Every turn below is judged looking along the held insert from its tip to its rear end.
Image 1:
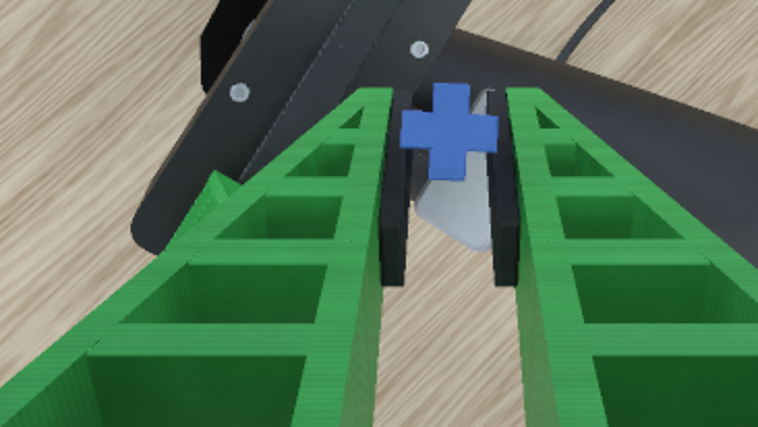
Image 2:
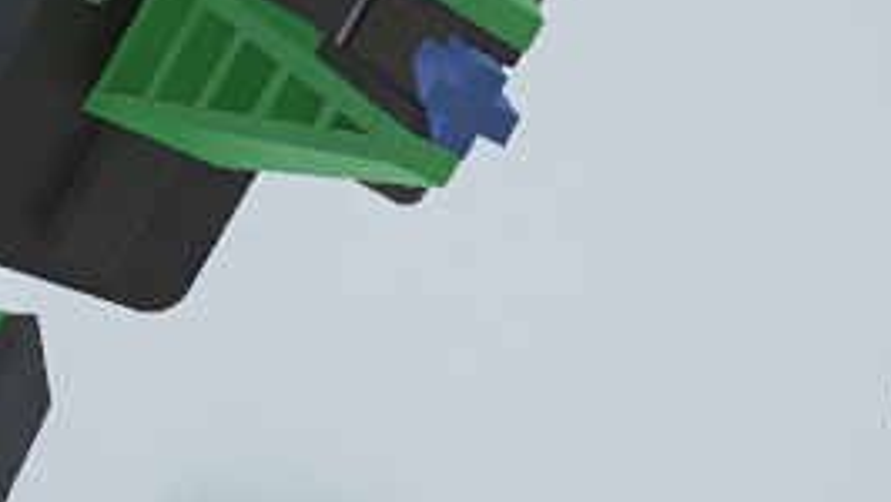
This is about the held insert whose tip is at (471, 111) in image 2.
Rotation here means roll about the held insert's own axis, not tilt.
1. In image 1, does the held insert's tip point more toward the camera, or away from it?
away
